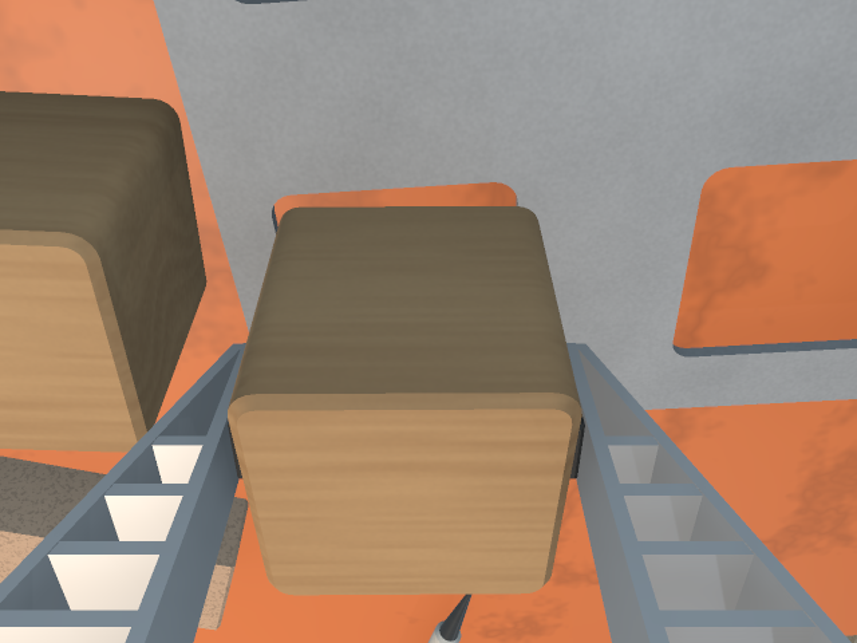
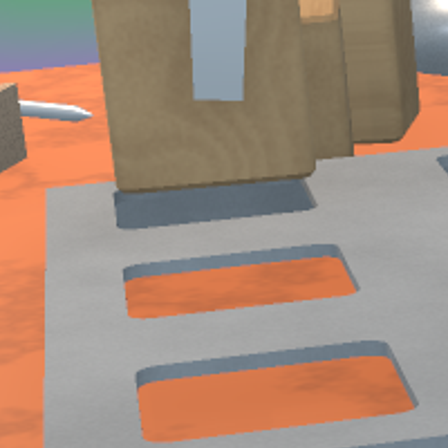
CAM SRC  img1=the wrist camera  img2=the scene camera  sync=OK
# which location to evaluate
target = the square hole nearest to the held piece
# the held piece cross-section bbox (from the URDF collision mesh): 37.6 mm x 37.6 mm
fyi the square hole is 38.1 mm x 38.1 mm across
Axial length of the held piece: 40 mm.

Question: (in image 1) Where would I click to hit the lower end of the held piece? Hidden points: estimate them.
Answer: [410, 305]

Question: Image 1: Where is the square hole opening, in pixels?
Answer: [402, 289]

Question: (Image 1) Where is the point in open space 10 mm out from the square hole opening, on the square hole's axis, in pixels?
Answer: [401, 327]

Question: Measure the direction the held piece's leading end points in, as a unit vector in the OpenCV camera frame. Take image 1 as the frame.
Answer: [-0.01, -0.64, 0.77]

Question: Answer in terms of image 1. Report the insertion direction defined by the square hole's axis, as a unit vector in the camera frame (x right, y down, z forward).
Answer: [-0.01, -0.64, 0.77]

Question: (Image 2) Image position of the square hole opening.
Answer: [213, 199]

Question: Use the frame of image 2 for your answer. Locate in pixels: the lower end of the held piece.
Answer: [217, 167]

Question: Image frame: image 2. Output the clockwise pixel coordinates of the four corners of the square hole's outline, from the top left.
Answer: [112, 190], [300, 170], [319, 209], [117, 231]

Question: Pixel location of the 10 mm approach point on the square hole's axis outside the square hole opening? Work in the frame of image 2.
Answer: [207, 149]

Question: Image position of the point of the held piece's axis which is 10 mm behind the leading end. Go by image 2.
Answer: [211, 117]

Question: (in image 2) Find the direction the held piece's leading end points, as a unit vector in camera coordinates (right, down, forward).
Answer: [0.06, 0.94, 0.34]

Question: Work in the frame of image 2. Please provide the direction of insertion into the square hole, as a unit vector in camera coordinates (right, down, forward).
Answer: [0.06, 0.94, 0.34]

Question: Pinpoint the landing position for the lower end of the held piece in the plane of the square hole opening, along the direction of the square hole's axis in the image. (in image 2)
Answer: [221, 200]

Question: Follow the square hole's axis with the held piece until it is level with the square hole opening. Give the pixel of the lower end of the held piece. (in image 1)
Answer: [411, 281]

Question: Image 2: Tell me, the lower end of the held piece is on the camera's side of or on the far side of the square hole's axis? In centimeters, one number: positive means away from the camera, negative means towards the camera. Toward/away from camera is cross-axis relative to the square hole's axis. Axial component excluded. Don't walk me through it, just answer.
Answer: -0.1

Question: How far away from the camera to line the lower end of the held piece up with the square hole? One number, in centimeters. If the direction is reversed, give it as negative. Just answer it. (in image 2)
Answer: 0.1

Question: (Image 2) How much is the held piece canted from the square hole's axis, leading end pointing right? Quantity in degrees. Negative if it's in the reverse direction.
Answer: 0

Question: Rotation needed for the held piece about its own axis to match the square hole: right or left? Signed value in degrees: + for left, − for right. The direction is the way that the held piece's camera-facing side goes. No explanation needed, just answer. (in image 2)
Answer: -4

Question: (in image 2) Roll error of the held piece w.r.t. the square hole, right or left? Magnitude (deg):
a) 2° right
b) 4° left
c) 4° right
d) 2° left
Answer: b

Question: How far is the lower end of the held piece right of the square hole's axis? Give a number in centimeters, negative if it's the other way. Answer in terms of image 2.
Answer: 0.2

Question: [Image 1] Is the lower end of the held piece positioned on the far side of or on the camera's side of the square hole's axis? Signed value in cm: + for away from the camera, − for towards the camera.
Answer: -0.2

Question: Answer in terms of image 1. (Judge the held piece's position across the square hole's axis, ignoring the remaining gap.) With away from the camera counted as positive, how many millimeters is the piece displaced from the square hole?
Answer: -2 mm
